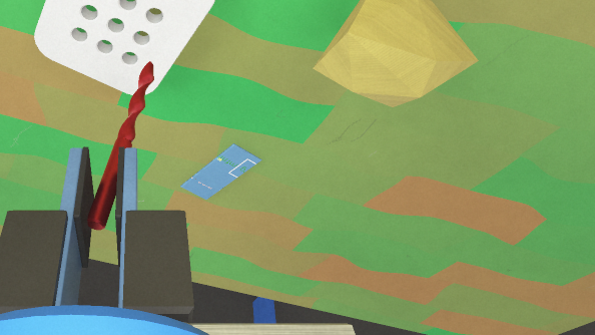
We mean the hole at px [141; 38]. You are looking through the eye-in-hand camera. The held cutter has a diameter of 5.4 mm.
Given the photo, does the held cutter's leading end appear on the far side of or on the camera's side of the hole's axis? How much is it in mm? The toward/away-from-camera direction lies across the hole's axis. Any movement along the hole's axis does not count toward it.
2.4 mm to the camera's side
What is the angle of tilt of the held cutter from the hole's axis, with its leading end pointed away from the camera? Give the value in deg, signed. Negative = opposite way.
-5
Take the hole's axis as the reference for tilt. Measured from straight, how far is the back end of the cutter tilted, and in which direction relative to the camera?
5°, away from the camera
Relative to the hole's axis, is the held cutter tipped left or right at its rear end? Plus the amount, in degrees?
7° left
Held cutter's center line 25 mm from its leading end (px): (133, 116)
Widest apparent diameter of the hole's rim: 16 px
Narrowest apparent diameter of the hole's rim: 14 px
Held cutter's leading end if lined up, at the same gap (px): (135, 70)
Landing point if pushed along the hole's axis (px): (155, 36)
